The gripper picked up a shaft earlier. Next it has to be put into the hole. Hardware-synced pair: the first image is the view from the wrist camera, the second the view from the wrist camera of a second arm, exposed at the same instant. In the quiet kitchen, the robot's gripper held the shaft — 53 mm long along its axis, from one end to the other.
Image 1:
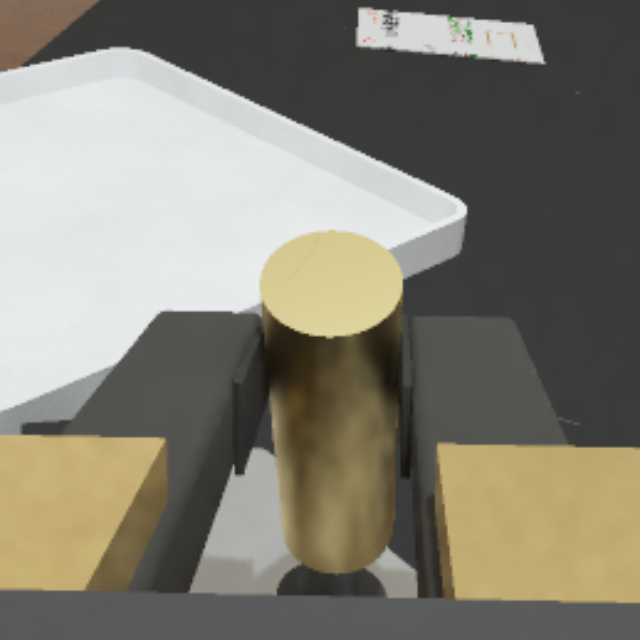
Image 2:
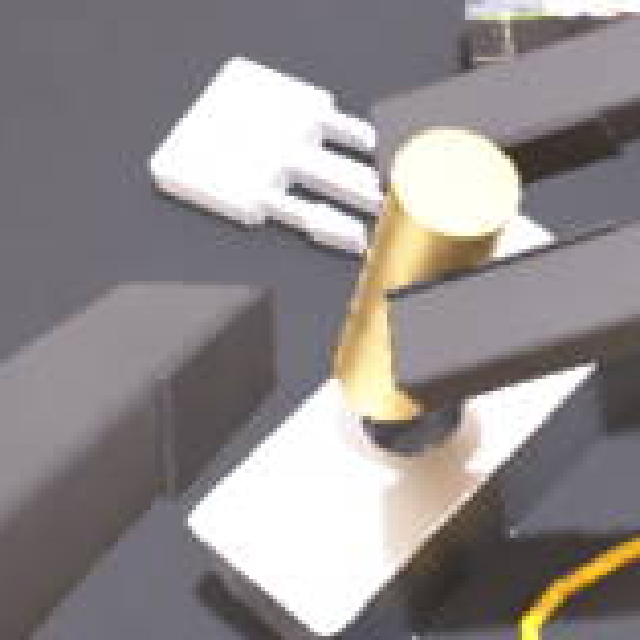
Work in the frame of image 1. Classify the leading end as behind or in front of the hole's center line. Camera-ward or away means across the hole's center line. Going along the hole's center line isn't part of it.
behind
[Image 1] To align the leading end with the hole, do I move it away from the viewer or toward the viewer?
toward
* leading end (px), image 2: [387, 373]
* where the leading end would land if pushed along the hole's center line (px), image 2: [399, 413]
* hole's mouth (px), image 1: [331, 596]
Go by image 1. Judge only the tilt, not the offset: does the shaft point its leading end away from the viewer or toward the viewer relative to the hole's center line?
away
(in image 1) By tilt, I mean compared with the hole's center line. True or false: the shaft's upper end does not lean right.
true
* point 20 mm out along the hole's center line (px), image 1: [342, 493]
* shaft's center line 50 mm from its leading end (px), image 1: [331, 301]
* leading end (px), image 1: [337, 524]
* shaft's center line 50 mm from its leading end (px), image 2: [452, 197]
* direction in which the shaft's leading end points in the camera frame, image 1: [-0.01, 0.61, 0.79]
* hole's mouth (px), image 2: [411, 410]
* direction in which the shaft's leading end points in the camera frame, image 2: [-0.31, 0.47, 0.83]
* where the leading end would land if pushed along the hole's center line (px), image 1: [331, 587]
